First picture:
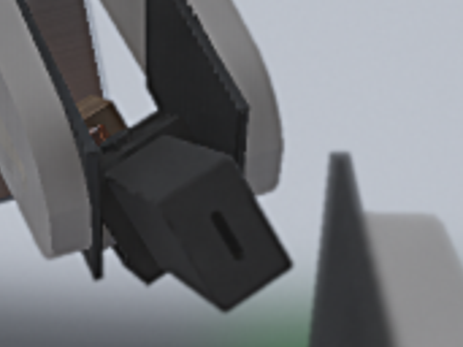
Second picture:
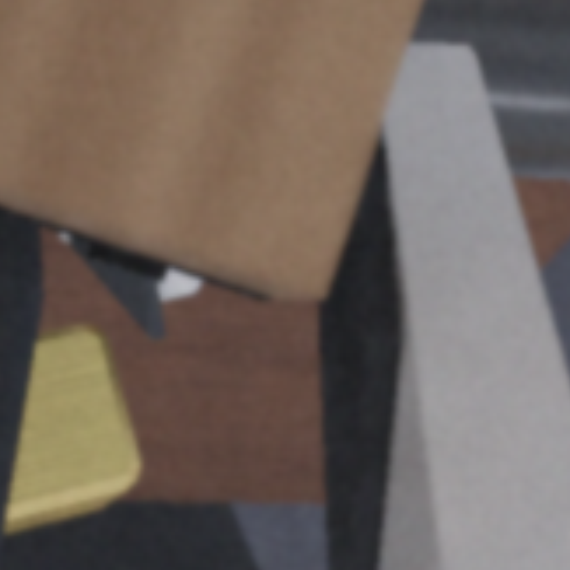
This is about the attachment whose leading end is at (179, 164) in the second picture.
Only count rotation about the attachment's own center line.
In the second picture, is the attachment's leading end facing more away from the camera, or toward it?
away
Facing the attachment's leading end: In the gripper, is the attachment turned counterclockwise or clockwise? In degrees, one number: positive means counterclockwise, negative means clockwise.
+17
